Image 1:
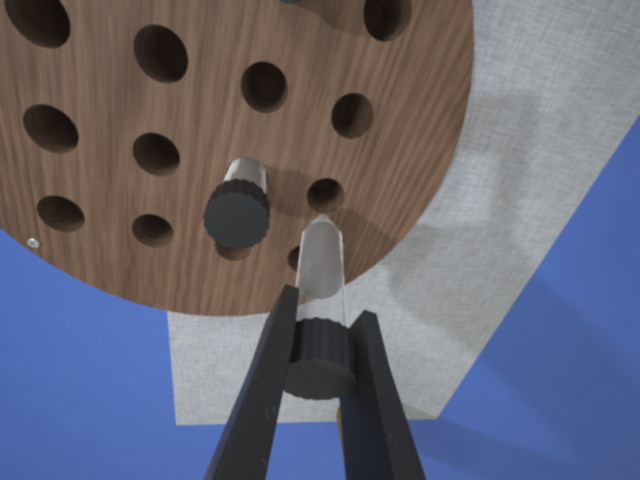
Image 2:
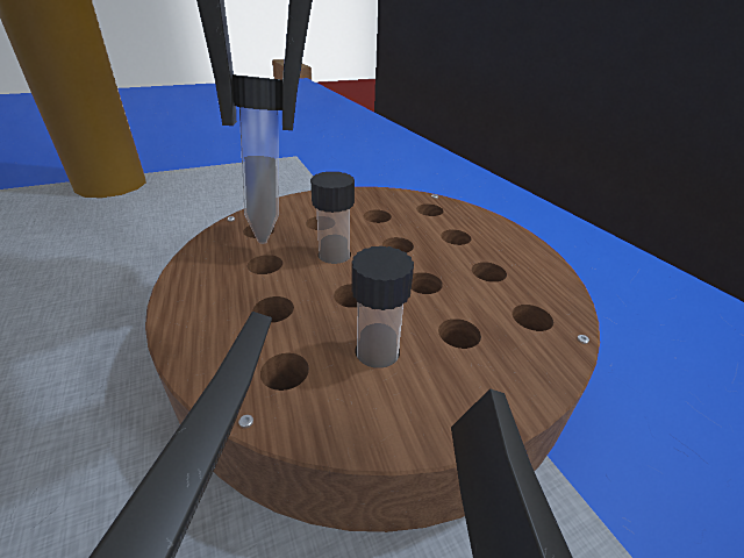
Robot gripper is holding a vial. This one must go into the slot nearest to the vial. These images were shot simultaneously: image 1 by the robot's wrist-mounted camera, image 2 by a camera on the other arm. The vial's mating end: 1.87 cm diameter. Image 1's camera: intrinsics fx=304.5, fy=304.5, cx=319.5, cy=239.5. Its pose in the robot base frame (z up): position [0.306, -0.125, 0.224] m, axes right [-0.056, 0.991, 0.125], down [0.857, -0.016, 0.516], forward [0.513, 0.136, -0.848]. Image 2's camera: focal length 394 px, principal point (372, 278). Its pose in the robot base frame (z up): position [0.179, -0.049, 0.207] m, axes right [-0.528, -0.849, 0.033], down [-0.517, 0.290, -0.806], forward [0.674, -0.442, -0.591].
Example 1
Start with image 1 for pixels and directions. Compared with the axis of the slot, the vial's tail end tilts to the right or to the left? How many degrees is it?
Left, 10 deg

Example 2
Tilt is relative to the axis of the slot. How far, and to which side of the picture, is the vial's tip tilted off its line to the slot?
10° to the right

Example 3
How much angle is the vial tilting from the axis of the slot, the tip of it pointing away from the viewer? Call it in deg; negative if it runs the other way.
-3

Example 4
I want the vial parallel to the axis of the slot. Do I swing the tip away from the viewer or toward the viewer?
Away

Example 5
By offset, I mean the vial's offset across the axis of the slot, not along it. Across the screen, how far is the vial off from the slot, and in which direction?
4.9 mm to the left

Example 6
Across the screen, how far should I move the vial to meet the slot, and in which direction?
4.9 mm to the right

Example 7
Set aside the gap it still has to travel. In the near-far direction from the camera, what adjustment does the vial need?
Move it nearer the camera.

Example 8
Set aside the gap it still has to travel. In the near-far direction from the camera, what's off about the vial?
It's too far from the camera.

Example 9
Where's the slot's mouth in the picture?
(325, 196)

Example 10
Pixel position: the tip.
(322, 218)

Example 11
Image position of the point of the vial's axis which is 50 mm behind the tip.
(319, 290)

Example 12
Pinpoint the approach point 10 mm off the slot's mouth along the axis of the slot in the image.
(328, 204)

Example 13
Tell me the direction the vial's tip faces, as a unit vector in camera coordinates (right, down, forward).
[0.03, -0.61, 0.79]

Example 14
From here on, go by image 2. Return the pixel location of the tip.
(262, 242)

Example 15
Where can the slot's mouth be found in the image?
(265, 264)

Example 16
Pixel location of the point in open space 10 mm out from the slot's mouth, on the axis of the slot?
(262, 249)

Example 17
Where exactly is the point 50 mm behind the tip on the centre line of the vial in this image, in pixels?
(260, 152)

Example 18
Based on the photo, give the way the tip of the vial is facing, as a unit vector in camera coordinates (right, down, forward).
[-0.10, 0.89, 0.44]

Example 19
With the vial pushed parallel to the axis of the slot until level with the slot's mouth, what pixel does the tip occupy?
(264, 256)

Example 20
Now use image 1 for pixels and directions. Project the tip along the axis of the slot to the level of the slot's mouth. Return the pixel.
(320, 209)

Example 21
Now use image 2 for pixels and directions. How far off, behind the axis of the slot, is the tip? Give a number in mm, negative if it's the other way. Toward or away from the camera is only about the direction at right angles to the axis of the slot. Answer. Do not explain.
8.1

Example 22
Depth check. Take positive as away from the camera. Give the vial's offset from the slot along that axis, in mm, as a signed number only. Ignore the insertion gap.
+8.1

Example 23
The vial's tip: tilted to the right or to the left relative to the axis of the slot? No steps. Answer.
Left

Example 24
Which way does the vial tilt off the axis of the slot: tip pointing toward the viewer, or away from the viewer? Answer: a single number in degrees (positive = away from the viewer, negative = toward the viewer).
-9

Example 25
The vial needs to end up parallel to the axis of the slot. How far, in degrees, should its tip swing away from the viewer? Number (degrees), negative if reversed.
9
